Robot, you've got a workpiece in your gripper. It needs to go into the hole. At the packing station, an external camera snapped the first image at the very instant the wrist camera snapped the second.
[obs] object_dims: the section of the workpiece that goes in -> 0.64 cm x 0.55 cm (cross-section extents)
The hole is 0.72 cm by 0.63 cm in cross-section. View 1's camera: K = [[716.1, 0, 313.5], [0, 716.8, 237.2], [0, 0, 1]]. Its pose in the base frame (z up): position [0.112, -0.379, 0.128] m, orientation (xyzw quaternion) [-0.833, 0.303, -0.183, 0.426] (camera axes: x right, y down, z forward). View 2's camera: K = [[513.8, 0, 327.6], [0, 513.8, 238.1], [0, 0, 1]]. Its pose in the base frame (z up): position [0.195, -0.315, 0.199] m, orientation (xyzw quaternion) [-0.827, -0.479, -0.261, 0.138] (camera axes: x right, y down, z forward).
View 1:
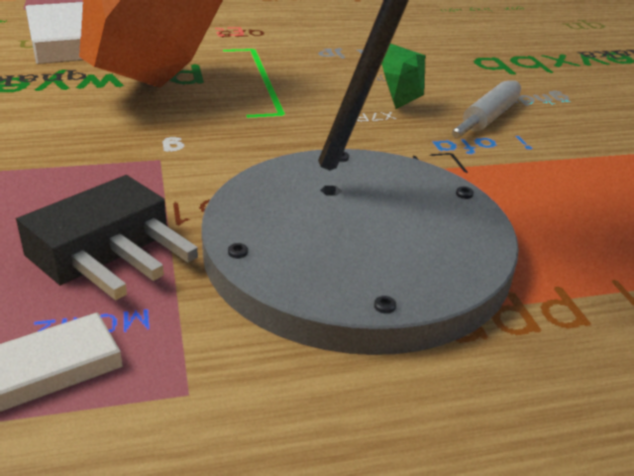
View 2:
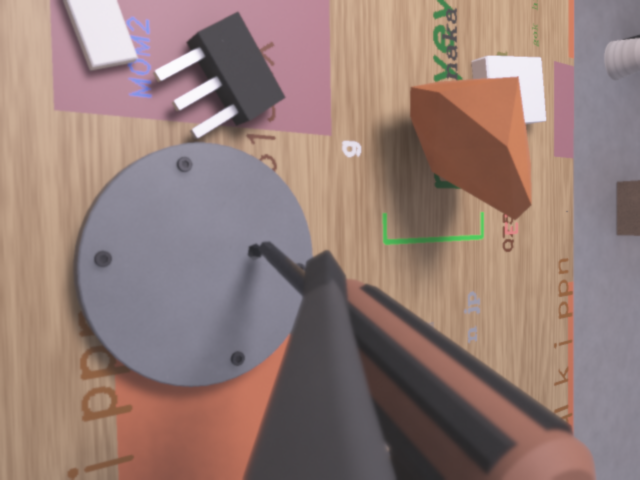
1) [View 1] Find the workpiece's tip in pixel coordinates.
(326, 165)

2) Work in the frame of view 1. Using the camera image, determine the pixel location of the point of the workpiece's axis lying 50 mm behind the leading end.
(387, 20)

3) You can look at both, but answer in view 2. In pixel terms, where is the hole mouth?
(255, 251)

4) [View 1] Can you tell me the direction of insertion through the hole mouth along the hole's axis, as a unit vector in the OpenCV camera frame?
[-0.05, 0.82, 0.57]

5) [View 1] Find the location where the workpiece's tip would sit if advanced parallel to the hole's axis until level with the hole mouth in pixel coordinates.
(325, 191)

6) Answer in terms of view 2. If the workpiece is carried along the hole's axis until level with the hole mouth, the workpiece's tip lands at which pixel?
(255, 247)

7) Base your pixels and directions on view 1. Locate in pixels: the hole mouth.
(330, 190)

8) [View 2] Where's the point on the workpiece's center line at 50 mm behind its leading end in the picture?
(314, 293)

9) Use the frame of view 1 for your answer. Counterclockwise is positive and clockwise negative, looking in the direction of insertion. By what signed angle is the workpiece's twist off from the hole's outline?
-14.7°

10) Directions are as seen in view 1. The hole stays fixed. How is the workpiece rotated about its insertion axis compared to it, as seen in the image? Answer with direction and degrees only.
clockwise 14.7 degrees

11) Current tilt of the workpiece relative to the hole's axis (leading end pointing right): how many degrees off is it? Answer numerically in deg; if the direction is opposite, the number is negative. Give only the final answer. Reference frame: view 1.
-16.0

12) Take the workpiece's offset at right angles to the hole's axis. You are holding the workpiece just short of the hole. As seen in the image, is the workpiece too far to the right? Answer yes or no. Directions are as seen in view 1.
No

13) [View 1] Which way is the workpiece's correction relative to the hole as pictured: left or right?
Right

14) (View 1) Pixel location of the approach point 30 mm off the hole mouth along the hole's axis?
(337, 103)

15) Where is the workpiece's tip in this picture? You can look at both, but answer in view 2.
(265, 248)

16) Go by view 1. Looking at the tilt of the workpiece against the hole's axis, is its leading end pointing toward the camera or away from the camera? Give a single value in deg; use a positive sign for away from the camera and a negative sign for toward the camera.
5.6

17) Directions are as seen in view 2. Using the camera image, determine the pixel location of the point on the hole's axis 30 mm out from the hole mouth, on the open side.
(292, 255)
